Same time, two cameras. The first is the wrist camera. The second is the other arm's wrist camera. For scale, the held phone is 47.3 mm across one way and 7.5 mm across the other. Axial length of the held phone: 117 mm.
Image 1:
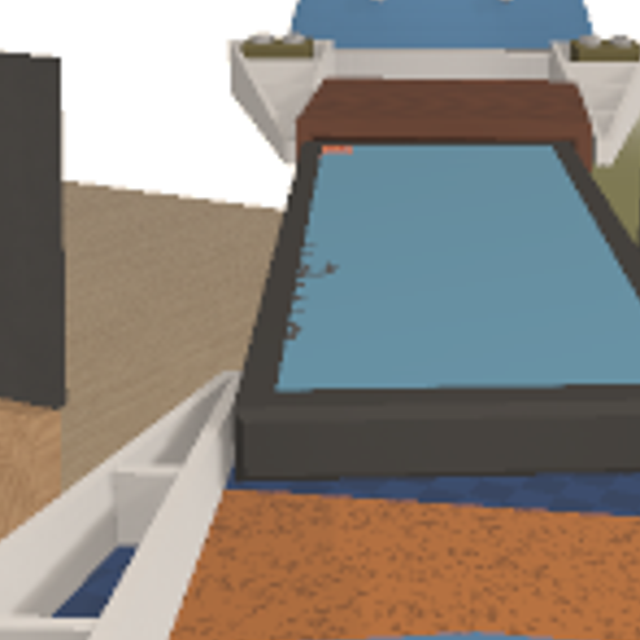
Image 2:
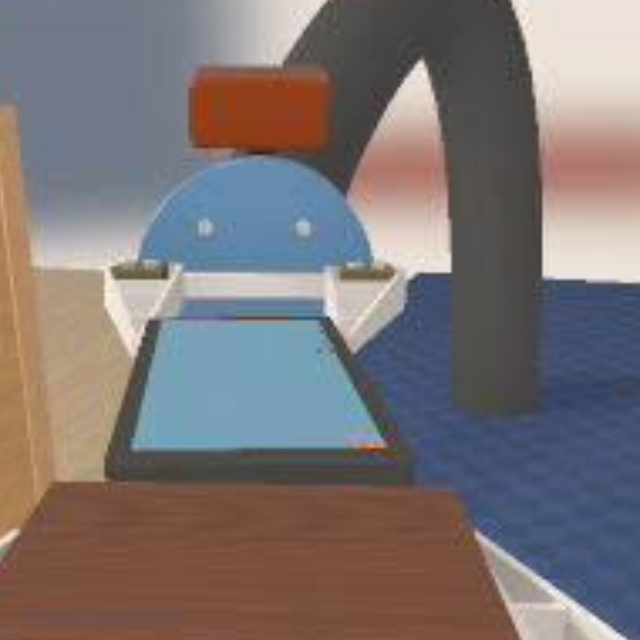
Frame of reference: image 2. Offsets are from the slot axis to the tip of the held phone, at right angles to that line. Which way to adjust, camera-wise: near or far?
Far.
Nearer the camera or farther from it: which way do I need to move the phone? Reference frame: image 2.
Farther from it.
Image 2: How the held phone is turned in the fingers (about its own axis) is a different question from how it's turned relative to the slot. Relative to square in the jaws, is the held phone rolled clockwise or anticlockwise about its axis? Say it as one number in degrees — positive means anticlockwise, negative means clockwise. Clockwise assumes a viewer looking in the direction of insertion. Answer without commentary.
0
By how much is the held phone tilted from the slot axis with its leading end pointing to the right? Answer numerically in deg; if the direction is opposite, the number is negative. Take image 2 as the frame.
4
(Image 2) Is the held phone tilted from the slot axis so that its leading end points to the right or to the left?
Right
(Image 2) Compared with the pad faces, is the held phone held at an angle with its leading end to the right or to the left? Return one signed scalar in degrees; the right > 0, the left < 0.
4
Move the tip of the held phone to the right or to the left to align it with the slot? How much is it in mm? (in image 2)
Left, 0.6 mm
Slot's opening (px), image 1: (443, 165)
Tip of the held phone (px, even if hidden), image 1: (436, 160)
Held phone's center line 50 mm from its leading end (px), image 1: (450, 240)
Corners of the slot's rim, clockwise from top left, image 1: (310, 136), (576, 140), (574, 193), (312, 189)
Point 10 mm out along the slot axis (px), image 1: (441, 178)
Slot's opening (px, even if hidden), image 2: (251, 537)
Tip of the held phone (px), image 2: (260, 482)
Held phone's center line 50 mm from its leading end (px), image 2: (248, 396)
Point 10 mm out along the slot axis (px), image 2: (254, 511)
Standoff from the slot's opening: 12.4 mm
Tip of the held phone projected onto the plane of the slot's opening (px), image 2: (258, 511)
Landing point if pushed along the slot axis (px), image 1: (438, 144)
